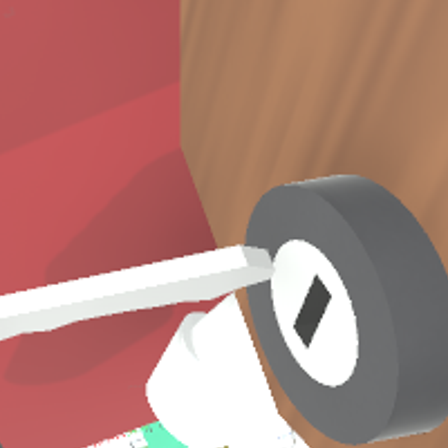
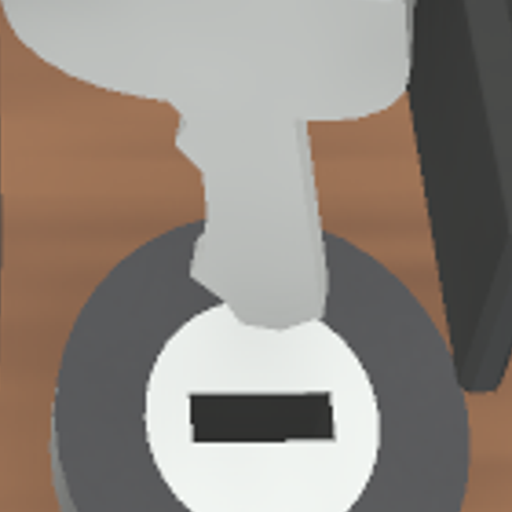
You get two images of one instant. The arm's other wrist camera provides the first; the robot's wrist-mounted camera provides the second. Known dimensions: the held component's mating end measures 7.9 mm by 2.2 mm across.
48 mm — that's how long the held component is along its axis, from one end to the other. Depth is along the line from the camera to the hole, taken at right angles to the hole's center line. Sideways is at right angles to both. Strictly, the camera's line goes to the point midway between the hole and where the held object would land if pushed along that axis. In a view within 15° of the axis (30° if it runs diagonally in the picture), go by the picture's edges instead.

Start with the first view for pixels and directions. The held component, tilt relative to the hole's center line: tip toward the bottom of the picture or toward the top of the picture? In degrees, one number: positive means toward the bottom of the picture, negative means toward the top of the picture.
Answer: -2
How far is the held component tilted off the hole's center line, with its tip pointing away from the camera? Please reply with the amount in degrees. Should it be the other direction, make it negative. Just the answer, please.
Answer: -11
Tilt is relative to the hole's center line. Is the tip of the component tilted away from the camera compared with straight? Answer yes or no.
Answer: no
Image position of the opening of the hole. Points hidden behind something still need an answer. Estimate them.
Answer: [311, 312]
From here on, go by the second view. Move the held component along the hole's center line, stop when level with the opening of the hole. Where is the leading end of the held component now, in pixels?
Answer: [261, 317]
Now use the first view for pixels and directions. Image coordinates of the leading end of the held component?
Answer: [269, 264]
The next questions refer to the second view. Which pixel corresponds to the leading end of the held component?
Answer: [263, 309]
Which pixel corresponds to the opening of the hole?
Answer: [261, 417]
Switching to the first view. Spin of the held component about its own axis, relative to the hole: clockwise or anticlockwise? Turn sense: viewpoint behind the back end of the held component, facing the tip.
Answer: clockwise
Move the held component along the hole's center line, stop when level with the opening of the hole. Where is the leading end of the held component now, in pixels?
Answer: [282, 261]
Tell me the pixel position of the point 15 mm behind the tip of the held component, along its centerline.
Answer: [115, 296]
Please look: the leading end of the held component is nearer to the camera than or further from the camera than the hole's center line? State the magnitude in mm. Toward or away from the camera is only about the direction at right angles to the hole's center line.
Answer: 2.8 mm further
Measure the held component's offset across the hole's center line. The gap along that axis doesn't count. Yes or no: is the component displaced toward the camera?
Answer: No
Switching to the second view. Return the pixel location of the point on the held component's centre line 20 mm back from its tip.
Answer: [234, 152]
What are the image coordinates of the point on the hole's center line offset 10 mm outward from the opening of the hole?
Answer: [281, 361]
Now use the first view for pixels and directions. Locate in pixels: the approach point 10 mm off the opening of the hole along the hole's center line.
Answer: [210, 330]
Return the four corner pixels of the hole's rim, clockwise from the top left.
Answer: [316, 272], [332, 296], [307, 350], [292, 326]
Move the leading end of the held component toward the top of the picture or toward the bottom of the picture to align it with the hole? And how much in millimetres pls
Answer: 5.2 mm down
